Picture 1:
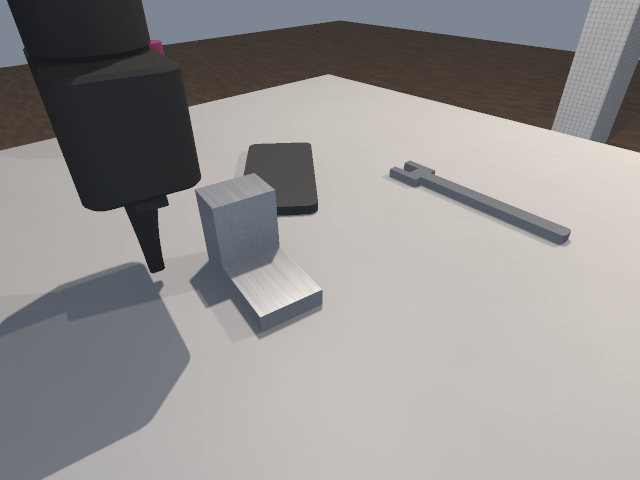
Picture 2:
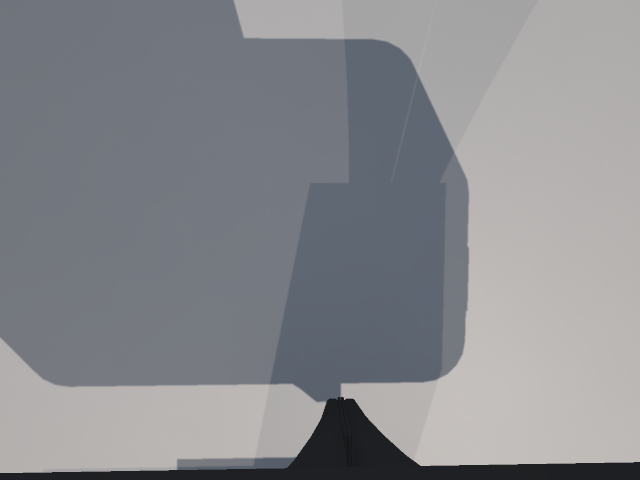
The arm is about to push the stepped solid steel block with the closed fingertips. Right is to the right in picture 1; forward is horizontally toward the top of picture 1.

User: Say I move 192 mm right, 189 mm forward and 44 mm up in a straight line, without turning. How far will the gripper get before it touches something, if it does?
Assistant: About 33 mm
